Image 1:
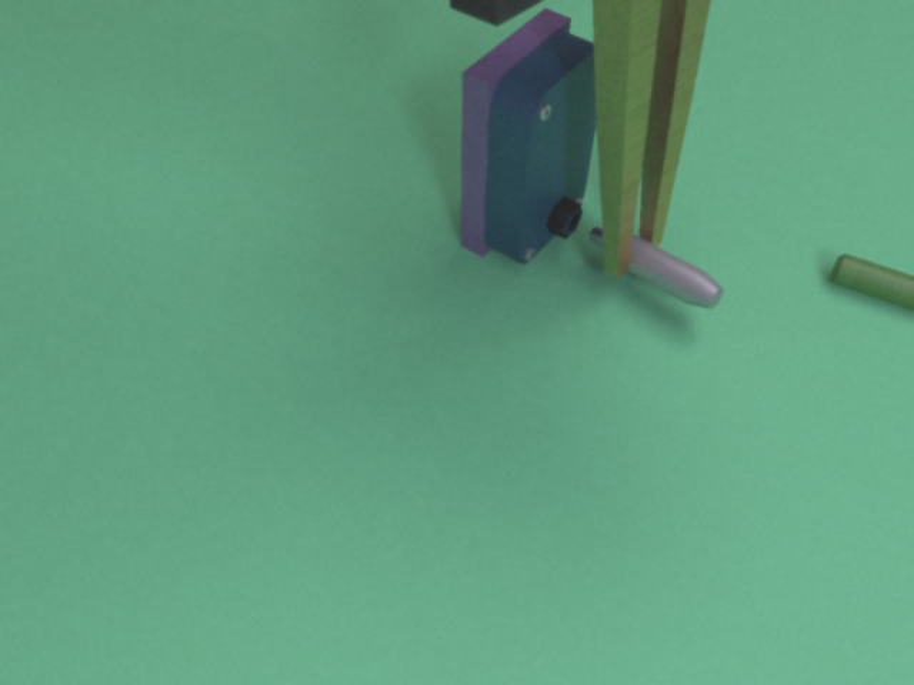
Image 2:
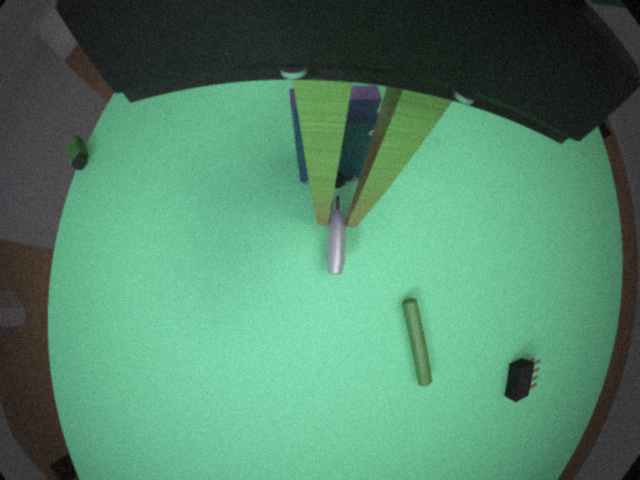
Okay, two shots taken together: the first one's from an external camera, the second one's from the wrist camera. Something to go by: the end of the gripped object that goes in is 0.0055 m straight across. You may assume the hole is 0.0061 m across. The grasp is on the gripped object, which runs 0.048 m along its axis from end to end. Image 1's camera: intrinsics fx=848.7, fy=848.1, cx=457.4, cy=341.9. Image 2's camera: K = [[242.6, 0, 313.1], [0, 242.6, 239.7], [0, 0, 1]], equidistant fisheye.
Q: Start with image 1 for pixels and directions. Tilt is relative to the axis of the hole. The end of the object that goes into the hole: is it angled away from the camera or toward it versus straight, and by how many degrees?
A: Away from the camera, 11°

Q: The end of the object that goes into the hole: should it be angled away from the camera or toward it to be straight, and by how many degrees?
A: Toward the camera, 11°

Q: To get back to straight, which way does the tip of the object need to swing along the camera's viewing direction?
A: Toward the camera
